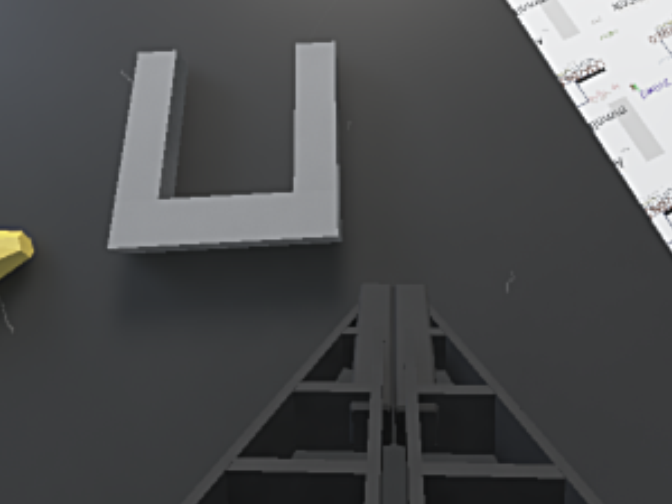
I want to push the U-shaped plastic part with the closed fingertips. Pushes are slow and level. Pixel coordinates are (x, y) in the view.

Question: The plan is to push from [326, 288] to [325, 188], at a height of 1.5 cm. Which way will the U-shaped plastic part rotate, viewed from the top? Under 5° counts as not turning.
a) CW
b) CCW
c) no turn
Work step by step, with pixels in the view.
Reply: In the view, it goes mostly up.
The center of mass is at [233, 161].
The push's line passes right of the center of mass.
Pushing up, right of the center of mass, turns it counterclockwise.
Answer: b
